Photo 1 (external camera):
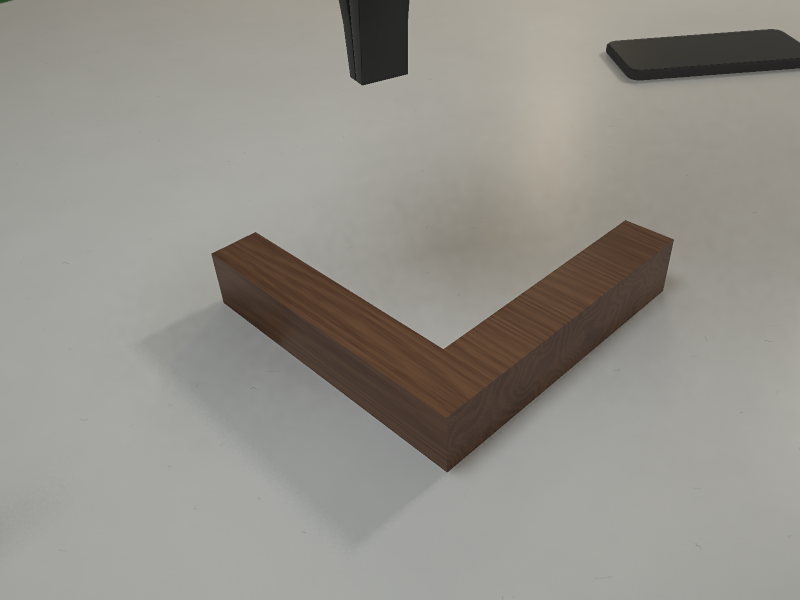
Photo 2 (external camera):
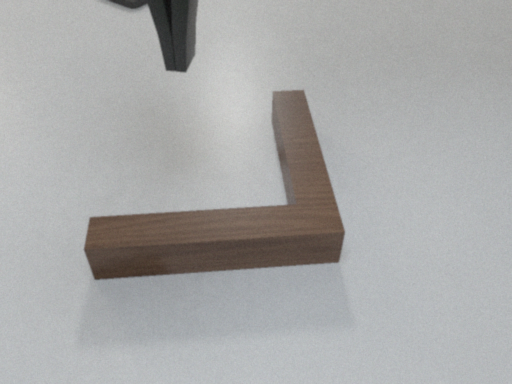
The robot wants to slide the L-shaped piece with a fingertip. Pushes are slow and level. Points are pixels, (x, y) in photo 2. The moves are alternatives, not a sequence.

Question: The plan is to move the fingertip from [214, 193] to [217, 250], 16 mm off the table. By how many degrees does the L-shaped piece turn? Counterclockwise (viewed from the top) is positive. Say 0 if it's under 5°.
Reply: 11

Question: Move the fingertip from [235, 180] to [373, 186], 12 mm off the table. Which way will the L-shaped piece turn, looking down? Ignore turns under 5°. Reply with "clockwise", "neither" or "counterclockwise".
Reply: clockwise

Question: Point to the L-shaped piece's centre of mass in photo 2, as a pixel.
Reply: [257, 198]

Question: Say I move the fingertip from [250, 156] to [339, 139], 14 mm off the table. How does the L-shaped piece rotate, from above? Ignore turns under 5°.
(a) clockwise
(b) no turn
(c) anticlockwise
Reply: a

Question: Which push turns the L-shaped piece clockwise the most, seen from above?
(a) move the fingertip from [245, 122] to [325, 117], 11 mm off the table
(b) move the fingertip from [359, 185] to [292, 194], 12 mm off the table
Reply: (a)
